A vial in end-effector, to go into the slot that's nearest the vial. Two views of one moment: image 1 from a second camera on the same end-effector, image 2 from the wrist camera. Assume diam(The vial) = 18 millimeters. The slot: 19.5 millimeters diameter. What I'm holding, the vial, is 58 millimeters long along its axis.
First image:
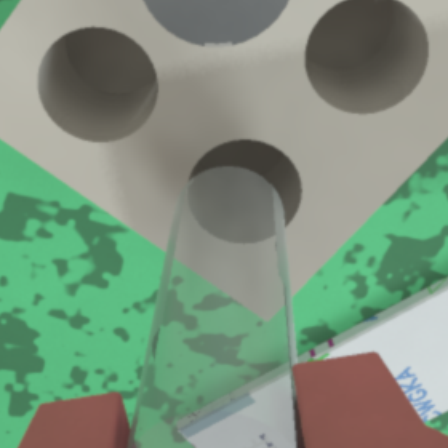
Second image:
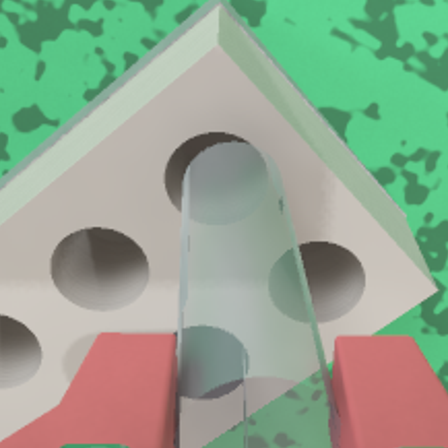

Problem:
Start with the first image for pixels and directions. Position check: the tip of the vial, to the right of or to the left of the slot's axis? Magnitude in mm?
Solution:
Left, 2.8 mm
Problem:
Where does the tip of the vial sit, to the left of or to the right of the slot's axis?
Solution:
Left
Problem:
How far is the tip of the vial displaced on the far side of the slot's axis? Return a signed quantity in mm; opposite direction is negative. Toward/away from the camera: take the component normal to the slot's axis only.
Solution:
+1.6
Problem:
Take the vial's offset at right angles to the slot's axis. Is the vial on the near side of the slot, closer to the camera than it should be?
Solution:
No
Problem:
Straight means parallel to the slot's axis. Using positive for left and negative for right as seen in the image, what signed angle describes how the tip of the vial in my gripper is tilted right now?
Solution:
-2.4°
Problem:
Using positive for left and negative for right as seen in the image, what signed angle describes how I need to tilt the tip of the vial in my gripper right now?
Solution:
2.4°
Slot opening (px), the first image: (244, 192)
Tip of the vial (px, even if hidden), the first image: (228, 214)
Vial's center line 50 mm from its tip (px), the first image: (217, 426)
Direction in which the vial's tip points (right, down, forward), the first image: [0.06, -0.37, 0.93]
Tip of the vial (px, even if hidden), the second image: (232, 184)
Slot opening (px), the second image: (216, 180)
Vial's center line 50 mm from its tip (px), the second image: (253, 386)
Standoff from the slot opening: 4.4 mm
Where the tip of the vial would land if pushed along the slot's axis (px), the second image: (232, 173)
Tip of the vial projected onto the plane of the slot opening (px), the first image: (228, 202)
